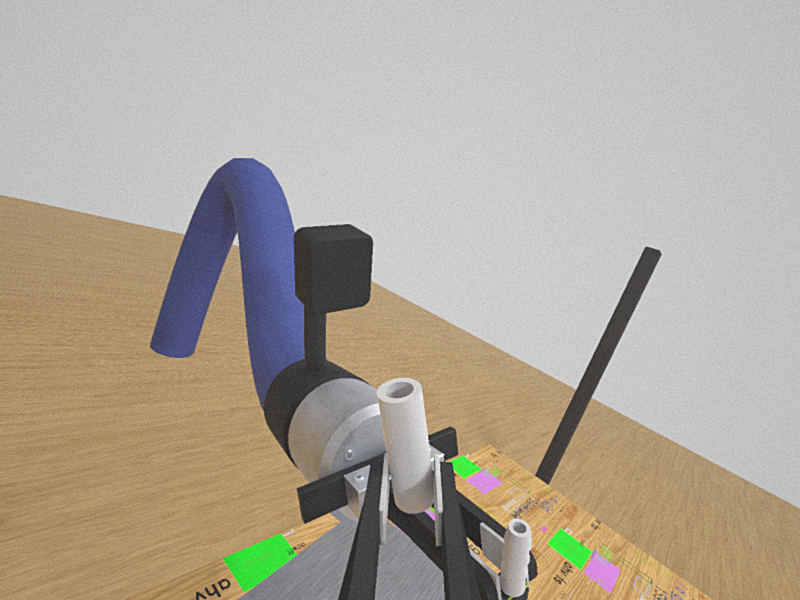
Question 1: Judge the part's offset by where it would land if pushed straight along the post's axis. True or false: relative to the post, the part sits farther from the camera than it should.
True
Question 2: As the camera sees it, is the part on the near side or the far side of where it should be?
the far side
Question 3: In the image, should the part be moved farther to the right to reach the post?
Yes
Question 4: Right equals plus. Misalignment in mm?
-32.7 mm
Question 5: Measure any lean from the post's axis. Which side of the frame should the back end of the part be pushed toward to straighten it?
Right
